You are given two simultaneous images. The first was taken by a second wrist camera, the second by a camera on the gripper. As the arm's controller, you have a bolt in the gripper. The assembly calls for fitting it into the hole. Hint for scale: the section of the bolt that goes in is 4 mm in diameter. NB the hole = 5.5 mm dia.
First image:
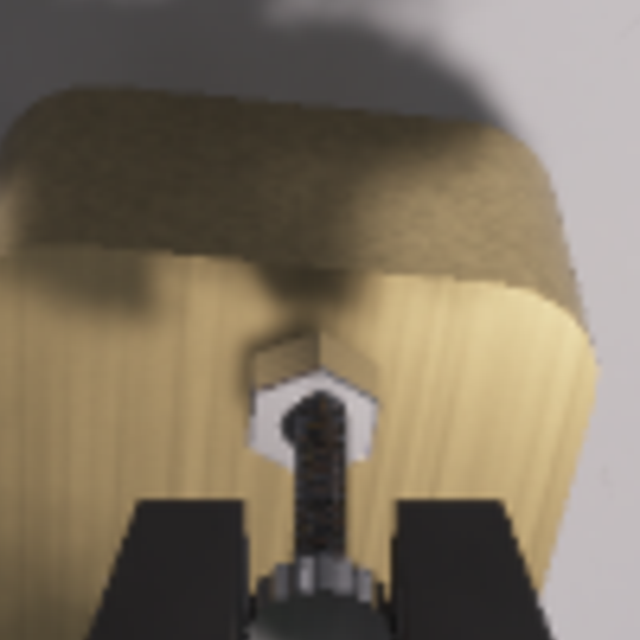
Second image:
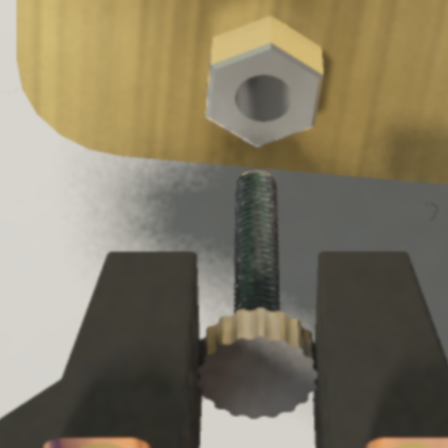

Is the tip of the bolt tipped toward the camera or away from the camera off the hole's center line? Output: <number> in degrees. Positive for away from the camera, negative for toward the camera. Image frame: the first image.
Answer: 1

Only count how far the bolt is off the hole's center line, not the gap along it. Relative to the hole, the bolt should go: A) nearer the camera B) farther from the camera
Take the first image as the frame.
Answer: B

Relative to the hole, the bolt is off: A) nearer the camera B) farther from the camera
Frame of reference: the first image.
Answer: A

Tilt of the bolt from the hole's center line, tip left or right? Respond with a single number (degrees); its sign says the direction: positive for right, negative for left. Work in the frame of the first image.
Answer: 0
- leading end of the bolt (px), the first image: [321, 409]
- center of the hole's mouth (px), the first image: [312, 426]
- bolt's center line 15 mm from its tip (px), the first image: [320, 544]
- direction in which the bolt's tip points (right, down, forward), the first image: [0.01, -0.58, 0.82]
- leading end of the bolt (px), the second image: [256, 185]
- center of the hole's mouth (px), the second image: [263, 98]
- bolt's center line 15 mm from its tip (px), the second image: [256, 298]
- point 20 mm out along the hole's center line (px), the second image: [264, 238]
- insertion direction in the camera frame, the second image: [0.00, -0.58, 0.82]
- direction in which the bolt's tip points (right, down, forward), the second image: [-0.01, -0.59, 0.81]
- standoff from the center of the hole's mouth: 5 mm
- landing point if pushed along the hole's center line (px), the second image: [256, 150]
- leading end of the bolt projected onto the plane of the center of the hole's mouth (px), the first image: [321, 366]

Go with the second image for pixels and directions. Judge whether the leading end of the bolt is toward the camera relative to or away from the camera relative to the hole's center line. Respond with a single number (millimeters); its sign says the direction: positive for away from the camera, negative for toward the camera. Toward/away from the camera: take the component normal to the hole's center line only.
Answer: 6
